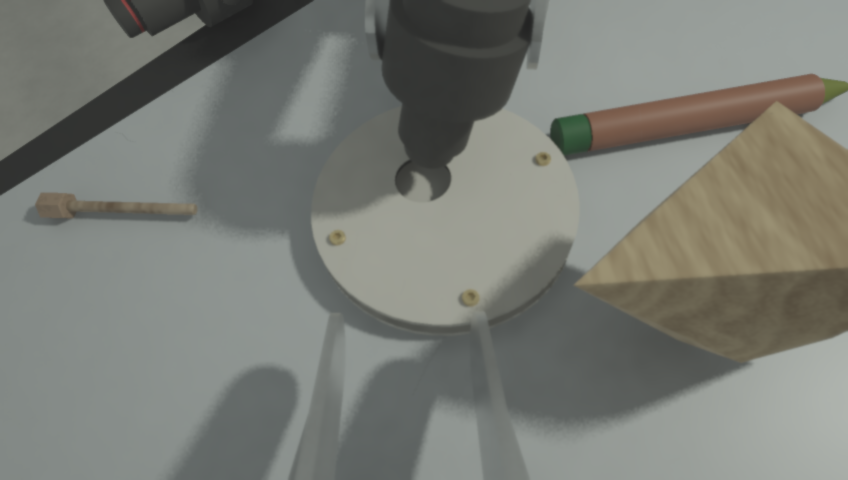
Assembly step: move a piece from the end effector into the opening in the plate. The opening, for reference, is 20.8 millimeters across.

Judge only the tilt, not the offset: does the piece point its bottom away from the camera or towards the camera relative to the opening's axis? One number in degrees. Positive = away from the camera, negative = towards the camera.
-4
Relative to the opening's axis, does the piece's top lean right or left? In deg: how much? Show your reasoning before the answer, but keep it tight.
Bottom at x=429, y=150
50 mm back along its center line: x=458, y=27
If it were straight, that would be at x=419, y=36
The difference has a component of 40.7 px right
At about 3.59 px/mm, that's 40.7 / 3.59 = 11.3 mm
Its top leans asin(11.3 / 50) = 13° that way, so its bottom points left
Answer: Right, 13°
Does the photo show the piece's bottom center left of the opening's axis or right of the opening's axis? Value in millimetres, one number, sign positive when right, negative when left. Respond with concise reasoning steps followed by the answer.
Bottom at x=429, y=150, opening at x=423, y=178
Gap along the axis ≈ 9.3 mm
Pushed straight in, it lands at x=430, y=166
Its miss has a component of 8.7 px right
Scale that way ≈ 2.72 px/mm
Offset = 8.7 / 2.72 = 3.2 mm
Answer: 3.2
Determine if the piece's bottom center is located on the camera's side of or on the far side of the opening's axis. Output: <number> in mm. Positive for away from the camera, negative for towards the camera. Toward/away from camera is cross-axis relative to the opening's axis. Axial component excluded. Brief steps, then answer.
Bottom at x=429, y=150, opening at x=423, y=178
Gap along the axis ≈ 9.3 mm
Pushed straight in, it lands at x=430, y=166
Its miss has a component of 11.7 px away from the camera
Scale that way ≈ 2.2 px/mm
Offset = 11.7 / 2.2 = 5.3 mm
Answer: 5.3
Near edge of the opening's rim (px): x=425, y=202
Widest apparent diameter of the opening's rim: 57 px
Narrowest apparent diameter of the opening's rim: 46 px
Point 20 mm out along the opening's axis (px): x=419, y=143
